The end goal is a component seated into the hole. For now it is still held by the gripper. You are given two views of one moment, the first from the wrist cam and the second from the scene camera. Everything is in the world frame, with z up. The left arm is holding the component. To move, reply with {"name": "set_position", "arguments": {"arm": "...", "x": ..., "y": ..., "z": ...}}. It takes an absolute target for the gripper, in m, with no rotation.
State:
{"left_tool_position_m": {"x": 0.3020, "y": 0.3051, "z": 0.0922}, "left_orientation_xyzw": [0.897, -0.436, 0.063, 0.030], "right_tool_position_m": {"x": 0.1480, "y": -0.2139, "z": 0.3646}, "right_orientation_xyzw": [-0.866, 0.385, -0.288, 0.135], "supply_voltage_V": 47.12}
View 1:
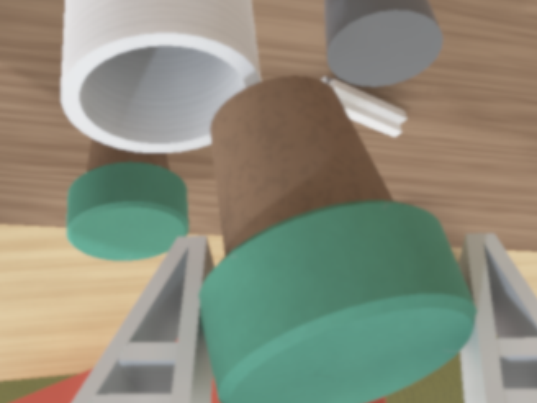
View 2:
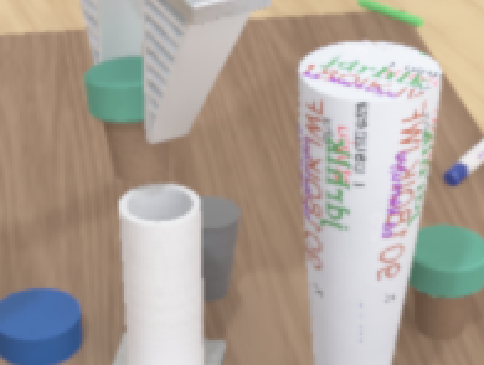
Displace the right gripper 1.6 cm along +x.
{"name": "set_position", "arguments": {"arm": "right", "x": 0.1640, "y": -0.2139, "z": 0.3646}}
